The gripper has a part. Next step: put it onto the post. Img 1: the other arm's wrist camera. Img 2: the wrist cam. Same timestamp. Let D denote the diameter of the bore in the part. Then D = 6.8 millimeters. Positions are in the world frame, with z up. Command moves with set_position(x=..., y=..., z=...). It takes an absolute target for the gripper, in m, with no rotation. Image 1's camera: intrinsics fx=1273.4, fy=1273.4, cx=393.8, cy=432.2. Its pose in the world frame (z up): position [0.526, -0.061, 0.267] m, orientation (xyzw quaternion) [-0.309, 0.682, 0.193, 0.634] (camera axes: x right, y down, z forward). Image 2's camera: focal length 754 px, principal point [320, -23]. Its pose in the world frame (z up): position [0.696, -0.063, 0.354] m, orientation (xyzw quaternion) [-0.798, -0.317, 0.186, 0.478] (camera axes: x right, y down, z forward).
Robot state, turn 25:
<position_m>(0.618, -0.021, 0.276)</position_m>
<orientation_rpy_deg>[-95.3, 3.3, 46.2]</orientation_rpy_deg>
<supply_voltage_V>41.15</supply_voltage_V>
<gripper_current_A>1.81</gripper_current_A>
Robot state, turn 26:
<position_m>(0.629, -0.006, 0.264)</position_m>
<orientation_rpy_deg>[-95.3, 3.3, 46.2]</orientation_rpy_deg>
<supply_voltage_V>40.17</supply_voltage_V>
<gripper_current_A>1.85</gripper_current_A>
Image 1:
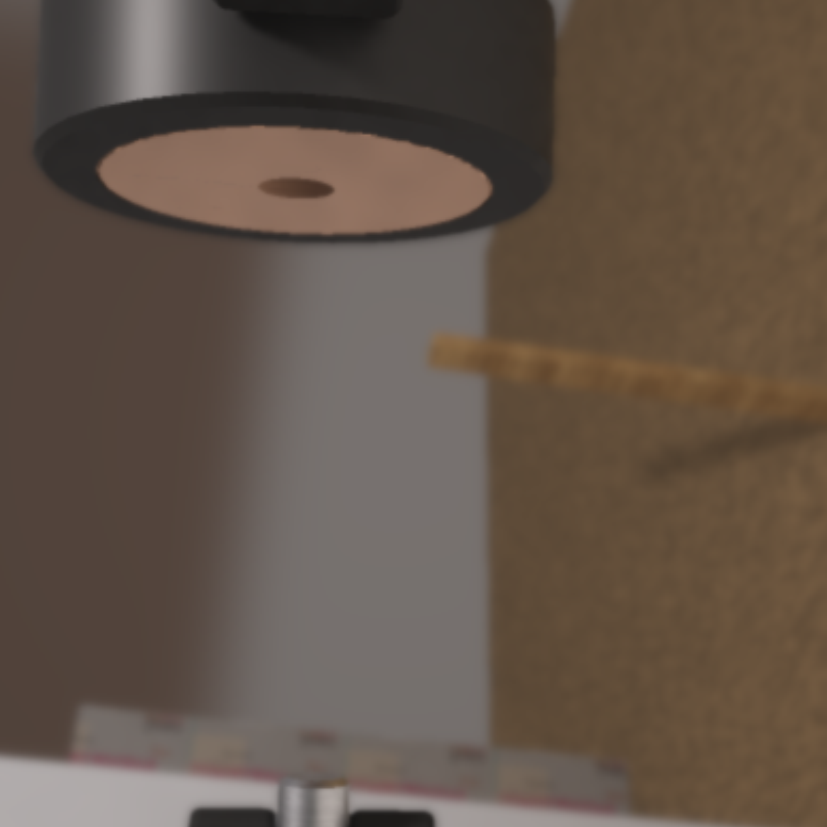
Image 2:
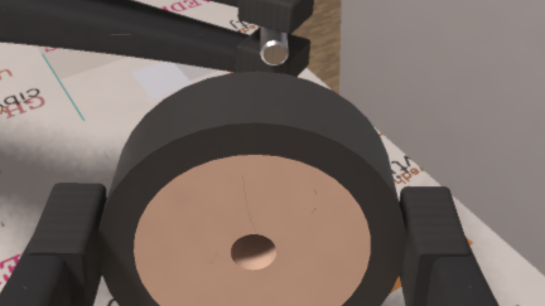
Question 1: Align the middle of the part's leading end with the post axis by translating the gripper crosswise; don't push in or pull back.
set_position(x=0.632, y=-0.003, z=0.260)
